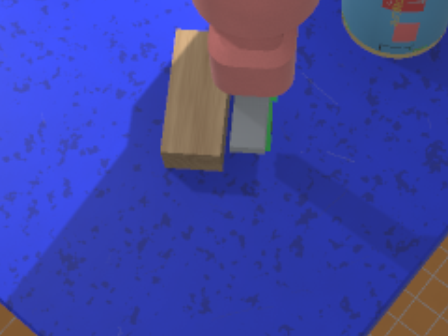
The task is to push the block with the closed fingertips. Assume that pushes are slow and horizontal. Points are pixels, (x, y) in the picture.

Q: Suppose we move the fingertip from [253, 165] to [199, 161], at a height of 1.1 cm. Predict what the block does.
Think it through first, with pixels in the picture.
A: In the picture, it goes mostly left.
The center of mass is at [199, 99].
The push's line passes below the center of mass.
Pushing left, below the center of mass, turns it clockwise.
Answer: It slides, and turns clockwise by about 20° (seen from above).
